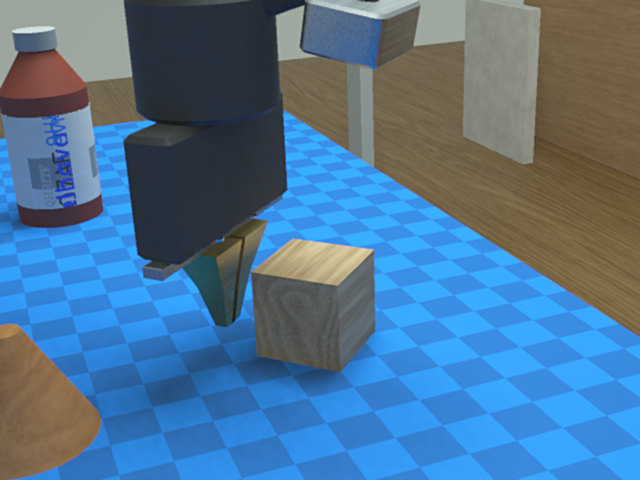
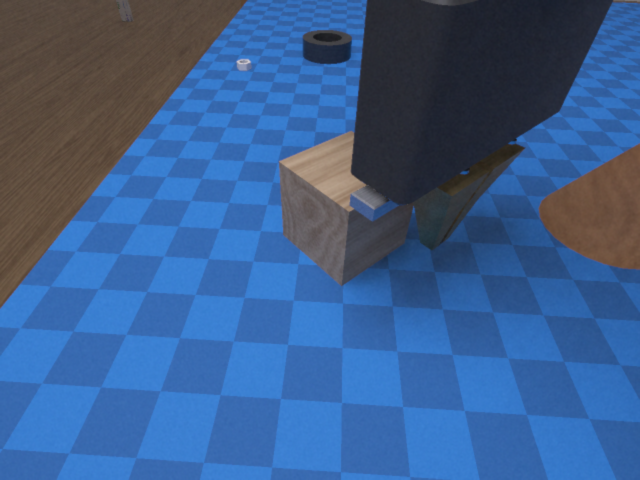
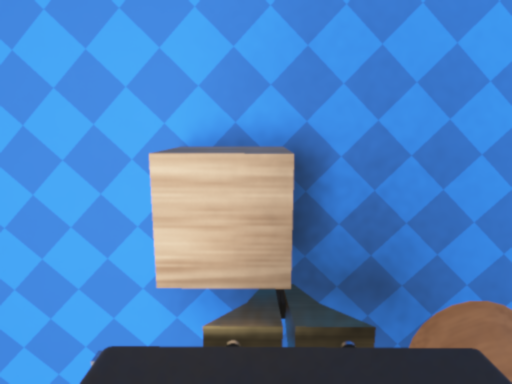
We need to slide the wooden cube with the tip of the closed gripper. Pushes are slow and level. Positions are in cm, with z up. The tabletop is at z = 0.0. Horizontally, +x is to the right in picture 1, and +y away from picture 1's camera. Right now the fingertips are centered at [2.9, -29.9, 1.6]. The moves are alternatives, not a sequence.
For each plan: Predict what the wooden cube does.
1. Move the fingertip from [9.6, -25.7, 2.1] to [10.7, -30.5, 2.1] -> It slides, and turns clockwise by about 40° (seen from above).
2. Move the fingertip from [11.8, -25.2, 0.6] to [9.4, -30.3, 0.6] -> It slides, and turns clockwise by about 40° (seen from above).
